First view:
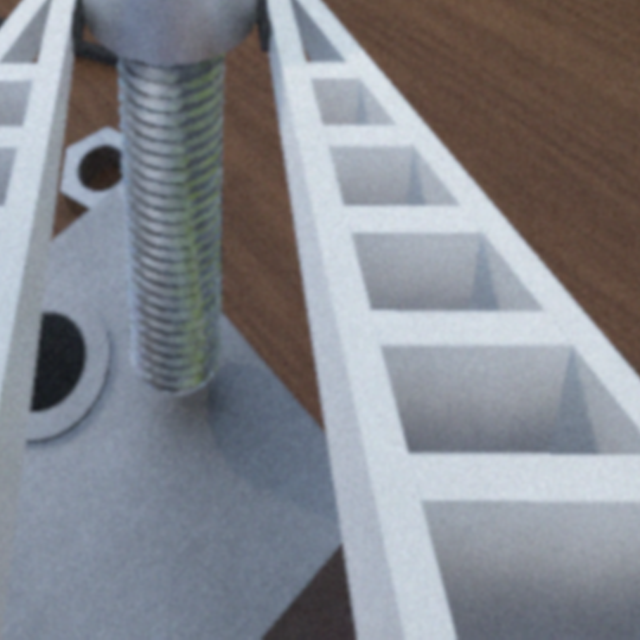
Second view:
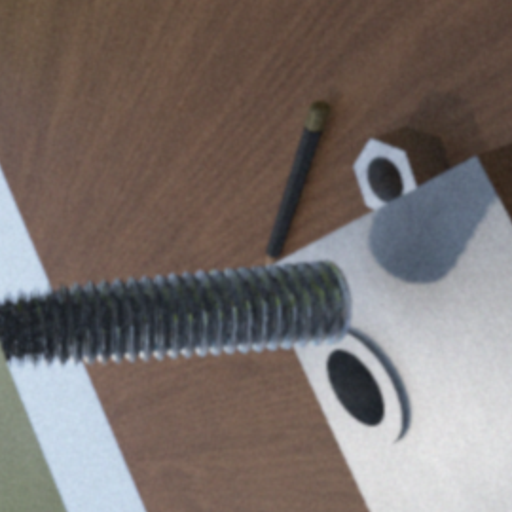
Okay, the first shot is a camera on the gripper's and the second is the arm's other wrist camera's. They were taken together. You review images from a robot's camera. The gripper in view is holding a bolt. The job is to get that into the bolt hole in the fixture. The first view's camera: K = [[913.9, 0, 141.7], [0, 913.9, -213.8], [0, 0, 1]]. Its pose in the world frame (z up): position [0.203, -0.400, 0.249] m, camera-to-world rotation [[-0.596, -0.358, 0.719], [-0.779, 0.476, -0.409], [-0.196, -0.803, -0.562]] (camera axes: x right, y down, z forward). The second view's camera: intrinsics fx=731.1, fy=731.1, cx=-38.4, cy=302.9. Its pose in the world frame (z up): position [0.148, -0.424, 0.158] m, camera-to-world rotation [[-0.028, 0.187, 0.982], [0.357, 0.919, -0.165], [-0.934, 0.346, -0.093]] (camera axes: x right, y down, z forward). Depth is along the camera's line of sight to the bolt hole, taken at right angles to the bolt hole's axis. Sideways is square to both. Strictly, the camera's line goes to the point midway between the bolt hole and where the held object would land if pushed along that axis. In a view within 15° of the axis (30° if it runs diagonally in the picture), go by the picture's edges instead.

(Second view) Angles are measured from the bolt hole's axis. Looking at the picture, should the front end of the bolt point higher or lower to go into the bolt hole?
higher
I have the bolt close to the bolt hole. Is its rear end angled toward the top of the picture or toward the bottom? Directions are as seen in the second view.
Top
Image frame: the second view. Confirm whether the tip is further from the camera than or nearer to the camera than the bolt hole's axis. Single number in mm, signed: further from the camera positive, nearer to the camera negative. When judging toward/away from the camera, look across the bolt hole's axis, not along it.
-20.5
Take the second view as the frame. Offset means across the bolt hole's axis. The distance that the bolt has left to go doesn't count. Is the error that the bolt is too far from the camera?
No
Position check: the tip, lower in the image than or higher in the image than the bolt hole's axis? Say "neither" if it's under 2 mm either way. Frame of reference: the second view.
Higher
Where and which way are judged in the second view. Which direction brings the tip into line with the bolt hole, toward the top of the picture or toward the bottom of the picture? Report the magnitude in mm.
Down, 16.5 mm
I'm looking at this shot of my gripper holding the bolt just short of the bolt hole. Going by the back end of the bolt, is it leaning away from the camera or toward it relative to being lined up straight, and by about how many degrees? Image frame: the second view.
Away from the camera, 4°
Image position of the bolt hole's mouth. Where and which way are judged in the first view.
[41, 360]
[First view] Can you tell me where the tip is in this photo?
[174, 353]
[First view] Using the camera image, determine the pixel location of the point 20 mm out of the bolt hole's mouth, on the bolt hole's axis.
[11, 307]
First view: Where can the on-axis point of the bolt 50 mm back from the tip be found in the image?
[171, 119]
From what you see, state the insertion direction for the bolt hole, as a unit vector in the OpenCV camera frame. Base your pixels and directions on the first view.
[0.20, 0.80, 0.56]
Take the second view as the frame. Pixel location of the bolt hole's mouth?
[354, 387]
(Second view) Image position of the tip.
[332, 301]
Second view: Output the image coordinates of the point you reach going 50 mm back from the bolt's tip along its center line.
[58, 326]
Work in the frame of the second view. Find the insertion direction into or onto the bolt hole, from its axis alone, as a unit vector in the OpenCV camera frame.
[0.93, -0.35, 0.09]
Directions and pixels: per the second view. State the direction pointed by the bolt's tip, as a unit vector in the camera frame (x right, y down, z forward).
[0.99, -0.09, -0.04]
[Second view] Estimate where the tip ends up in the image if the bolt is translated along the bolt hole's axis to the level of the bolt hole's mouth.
[368, 287]
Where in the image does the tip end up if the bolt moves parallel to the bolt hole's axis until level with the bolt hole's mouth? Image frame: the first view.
[182, 373]
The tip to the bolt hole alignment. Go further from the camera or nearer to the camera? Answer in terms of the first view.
Further
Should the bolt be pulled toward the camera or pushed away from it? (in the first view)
pushed
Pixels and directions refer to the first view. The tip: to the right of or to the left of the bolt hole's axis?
Right
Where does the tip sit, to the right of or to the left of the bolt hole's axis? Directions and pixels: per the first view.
Right
